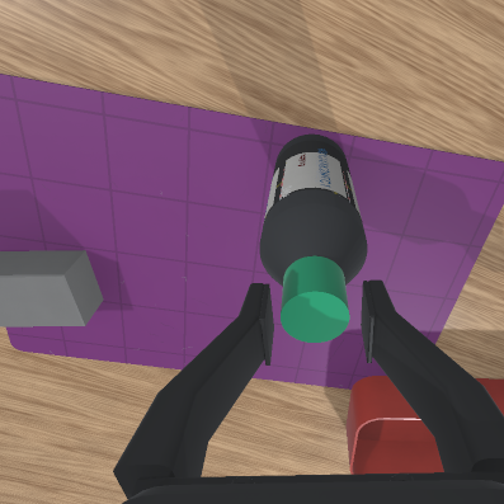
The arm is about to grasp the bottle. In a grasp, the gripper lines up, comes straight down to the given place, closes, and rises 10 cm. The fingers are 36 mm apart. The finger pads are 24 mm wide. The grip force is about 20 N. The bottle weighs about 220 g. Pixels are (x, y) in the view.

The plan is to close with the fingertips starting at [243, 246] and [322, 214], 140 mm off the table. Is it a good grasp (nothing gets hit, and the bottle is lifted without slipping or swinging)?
No.
